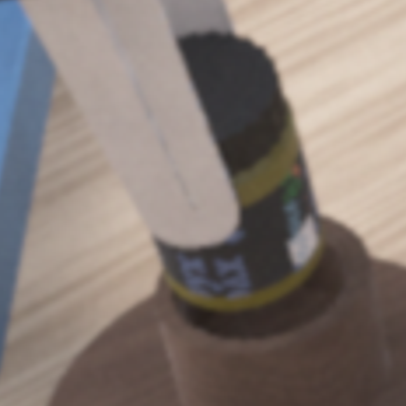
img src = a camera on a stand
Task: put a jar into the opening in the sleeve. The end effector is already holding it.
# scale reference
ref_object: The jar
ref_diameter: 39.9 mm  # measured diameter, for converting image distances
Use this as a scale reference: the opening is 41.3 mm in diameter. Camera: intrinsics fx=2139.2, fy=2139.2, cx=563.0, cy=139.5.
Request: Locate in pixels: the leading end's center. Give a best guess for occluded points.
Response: (244, 251)

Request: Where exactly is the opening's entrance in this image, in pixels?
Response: (262, 278)

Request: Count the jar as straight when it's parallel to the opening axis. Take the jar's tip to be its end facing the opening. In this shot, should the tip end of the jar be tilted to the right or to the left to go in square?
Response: It should be tilted to the left.

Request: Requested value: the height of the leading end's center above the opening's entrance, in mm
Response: 10.5

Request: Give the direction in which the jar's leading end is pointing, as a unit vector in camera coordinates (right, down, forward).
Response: [0.09, 0.69, 0.72]

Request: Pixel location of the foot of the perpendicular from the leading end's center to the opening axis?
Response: (255, 245)

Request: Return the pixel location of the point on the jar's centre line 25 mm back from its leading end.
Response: (223, 181)

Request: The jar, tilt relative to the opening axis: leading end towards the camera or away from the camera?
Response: Away

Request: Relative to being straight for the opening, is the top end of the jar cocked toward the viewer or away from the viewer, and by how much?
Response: Toward the viewer, 8.7°

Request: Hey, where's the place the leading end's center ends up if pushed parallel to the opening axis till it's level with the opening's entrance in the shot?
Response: (252, 284)
